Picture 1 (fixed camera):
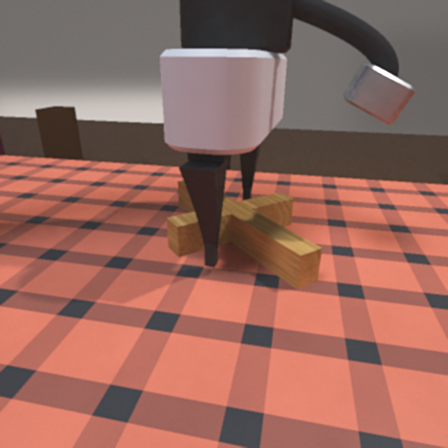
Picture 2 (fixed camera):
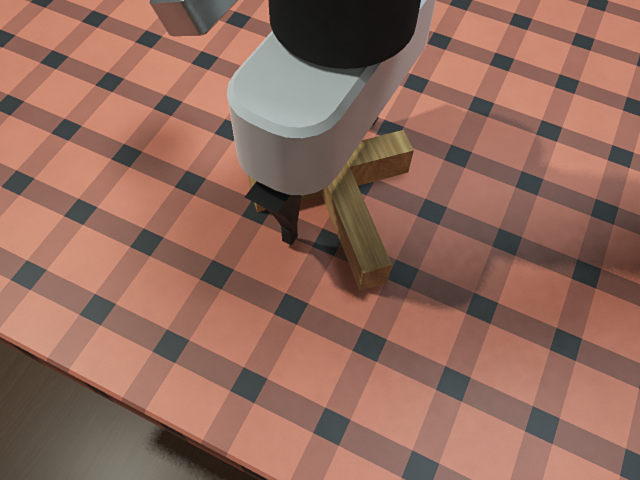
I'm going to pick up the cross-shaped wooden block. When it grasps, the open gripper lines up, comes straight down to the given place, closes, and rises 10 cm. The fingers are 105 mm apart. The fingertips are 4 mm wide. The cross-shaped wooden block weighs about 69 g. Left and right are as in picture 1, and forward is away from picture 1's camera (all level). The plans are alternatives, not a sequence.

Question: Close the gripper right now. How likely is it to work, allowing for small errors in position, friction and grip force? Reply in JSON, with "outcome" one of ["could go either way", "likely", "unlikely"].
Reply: {"outcome": "likely"}

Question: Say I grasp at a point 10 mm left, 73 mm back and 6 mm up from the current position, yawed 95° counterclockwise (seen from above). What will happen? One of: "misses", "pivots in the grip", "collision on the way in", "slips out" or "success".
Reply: misses

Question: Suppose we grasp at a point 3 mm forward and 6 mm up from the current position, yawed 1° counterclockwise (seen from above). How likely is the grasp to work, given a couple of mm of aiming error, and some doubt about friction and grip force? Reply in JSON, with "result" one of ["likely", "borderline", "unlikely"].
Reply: {"result": "likely"}

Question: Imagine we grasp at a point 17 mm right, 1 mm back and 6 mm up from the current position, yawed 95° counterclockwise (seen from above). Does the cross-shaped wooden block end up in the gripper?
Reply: Yes.

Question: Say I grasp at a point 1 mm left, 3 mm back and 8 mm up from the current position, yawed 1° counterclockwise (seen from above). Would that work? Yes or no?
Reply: Yes

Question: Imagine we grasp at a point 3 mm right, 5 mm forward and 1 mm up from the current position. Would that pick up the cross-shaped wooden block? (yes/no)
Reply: yes

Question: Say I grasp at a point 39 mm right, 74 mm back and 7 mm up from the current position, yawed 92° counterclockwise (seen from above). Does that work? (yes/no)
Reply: no

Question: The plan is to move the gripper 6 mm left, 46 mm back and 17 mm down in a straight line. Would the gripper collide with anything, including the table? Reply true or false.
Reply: true

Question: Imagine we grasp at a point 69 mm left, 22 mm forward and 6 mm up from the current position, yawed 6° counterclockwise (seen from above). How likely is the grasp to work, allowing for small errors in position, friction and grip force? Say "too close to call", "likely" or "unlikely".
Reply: unlikely

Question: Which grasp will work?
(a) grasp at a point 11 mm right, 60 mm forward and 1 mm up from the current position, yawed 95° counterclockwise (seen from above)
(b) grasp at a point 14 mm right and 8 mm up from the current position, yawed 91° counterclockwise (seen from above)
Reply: (b)
